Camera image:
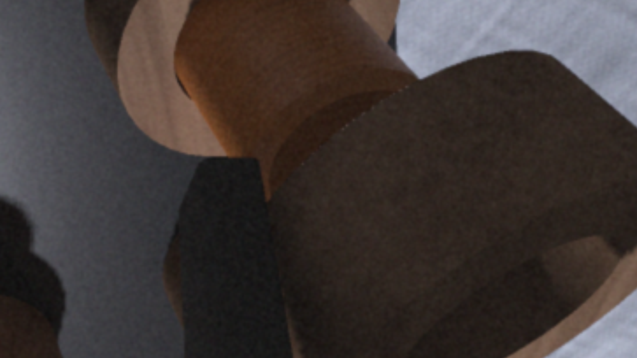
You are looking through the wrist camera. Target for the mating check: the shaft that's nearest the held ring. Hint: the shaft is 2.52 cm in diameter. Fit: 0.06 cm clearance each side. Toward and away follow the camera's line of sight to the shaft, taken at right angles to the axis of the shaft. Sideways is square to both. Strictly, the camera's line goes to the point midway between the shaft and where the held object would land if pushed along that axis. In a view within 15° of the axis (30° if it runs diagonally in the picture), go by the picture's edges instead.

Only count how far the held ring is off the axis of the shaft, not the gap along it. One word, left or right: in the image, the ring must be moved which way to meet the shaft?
left

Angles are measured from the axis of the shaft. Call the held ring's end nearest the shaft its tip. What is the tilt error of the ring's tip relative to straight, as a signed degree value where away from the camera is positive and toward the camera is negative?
-14.5°

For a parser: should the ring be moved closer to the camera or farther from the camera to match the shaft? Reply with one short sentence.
It should be moved farther from the camera.

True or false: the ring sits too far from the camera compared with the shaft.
False

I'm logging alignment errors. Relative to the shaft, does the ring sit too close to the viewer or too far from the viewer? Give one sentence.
It sits too close to the viewer.

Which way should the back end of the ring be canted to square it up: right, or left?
It should be canted left.
